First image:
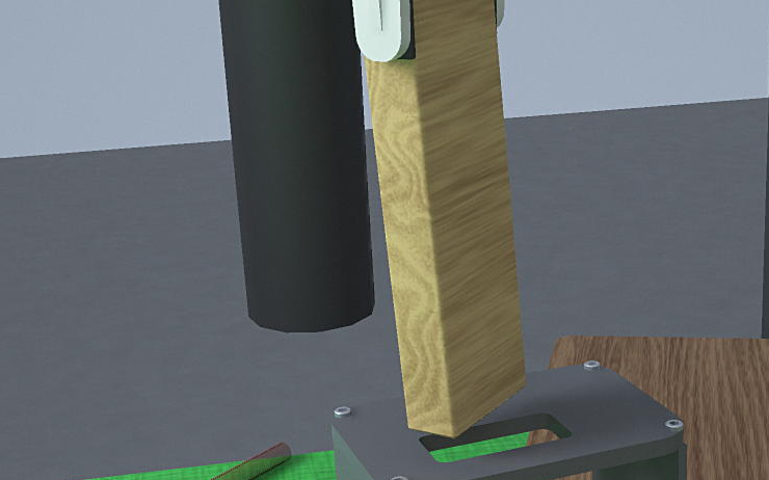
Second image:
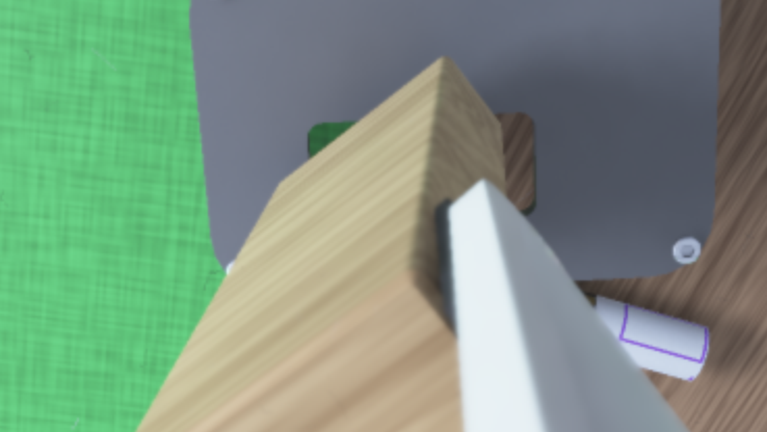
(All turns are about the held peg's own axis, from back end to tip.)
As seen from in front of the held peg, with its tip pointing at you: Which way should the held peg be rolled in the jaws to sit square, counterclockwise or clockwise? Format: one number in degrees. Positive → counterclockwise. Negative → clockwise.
-4.1
